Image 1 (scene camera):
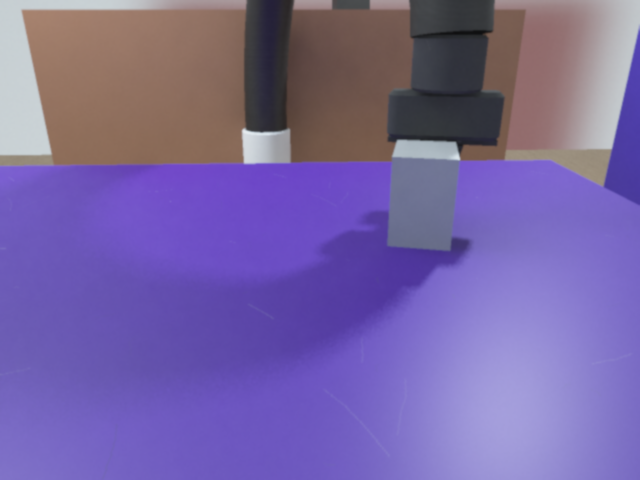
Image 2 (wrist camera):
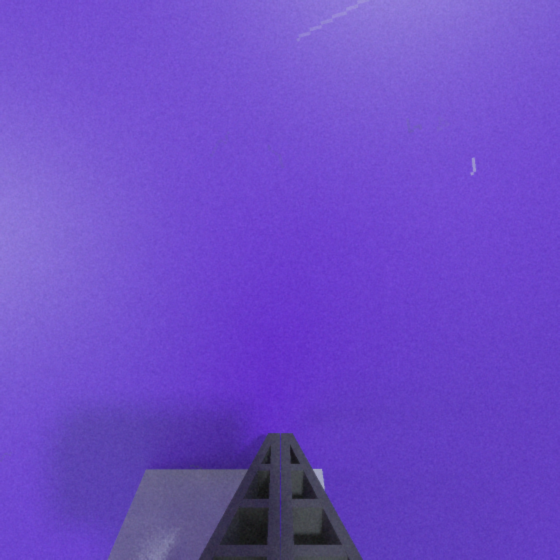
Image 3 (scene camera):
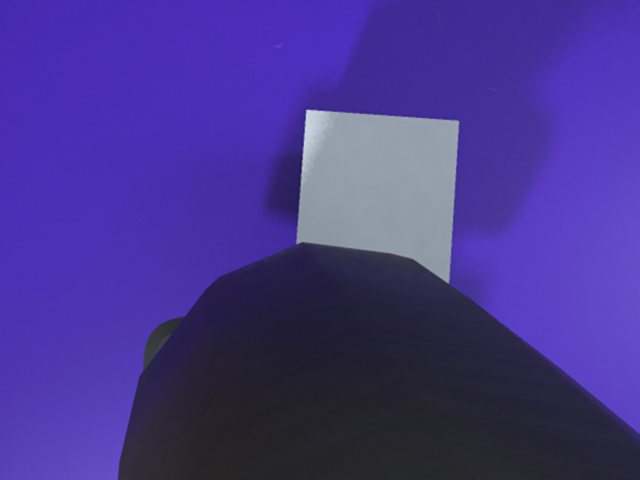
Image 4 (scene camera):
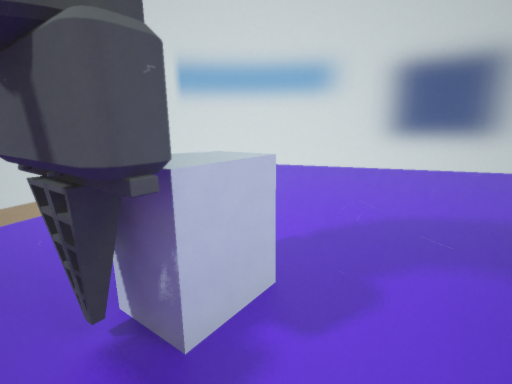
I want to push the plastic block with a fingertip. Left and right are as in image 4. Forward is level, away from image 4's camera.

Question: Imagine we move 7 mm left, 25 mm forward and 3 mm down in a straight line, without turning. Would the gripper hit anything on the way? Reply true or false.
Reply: true
